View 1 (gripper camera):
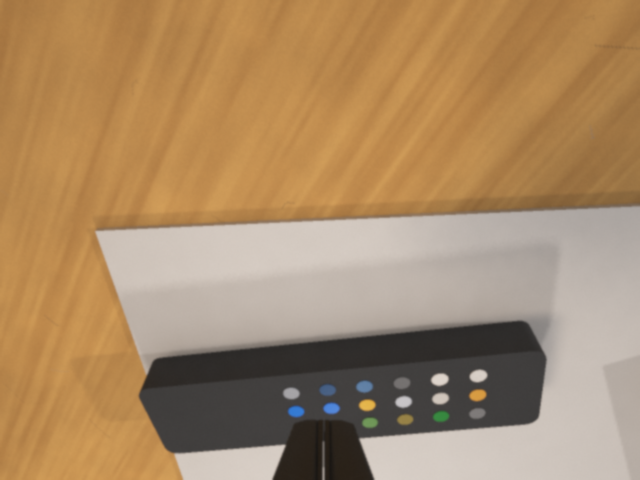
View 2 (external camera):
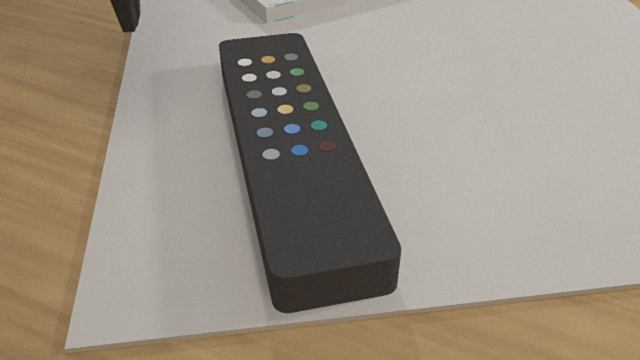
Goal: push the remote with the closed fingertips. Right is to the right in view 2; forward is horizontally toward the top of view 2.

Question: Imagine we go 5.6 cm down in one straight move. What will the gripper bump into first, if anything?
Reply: Nothing
